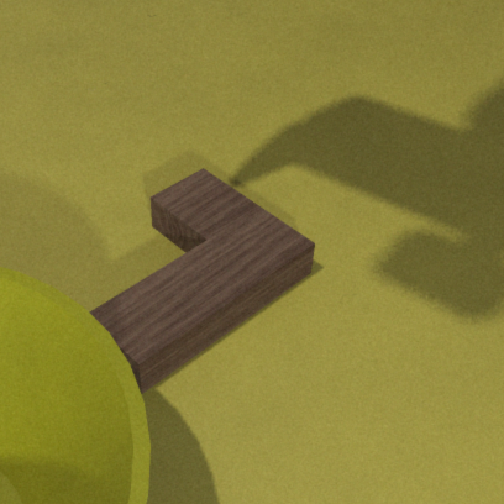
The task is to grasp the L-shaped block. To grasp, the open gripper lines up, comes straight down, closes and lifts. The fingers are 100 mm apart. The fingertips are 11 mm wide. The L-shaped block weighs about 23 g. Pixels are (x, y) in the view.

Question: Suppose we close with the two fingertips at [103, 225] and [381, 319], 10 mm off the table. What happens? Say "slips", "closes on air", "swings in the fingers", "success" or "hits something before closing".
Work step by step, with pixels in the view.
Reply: Way in: clear.
The fingers overlap it by 4 mm from their tips.
Width at the pads: 30 mm
Once gripped, the pads press on it about 20° from head-on.
Weight: about 23 g
Center of mass: [206, 268], 9 mm horizontally from the middle of where it's gripped
The pads can hold that.
Answer: success
